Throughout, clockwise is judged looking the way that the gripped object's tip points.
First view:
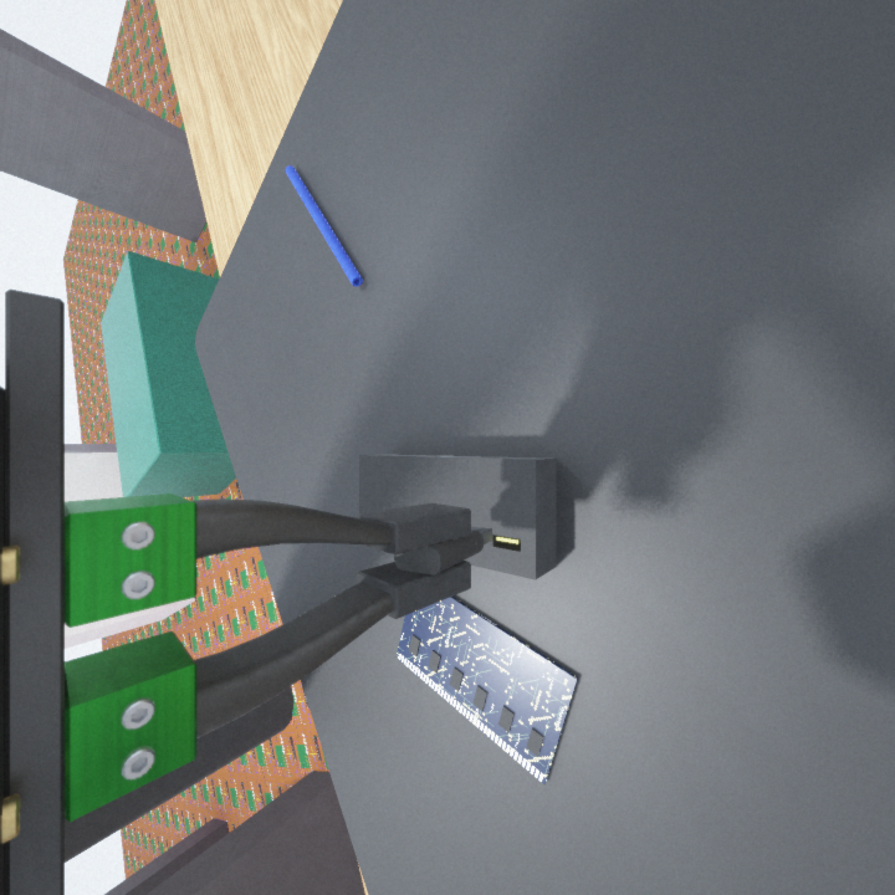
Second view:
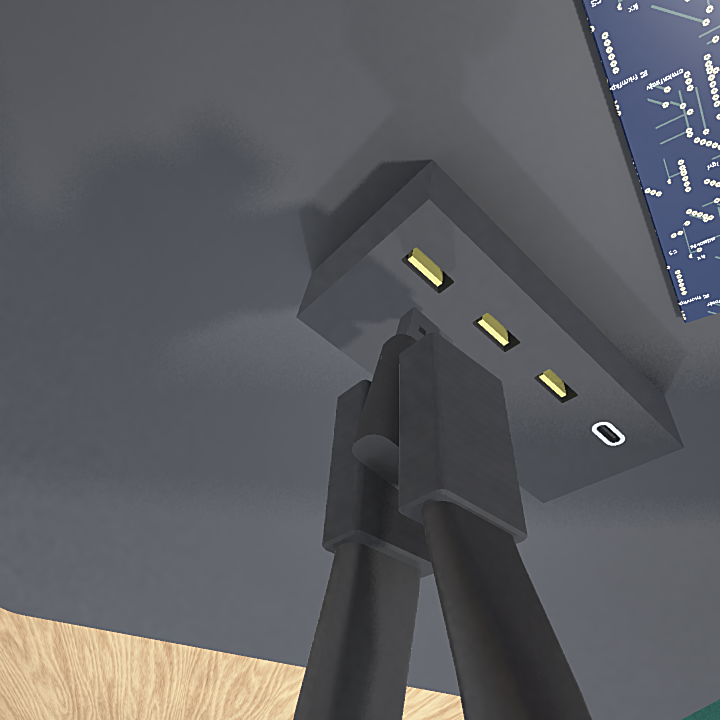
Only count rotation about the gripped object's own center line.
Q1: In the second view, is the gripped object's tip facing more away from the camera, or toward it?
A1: away
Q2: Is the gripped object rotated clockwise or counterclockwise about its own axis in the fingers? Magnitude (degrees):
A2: counterclockwise, 2.6 deg
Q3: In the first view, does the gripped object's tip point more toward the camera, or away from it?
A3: away
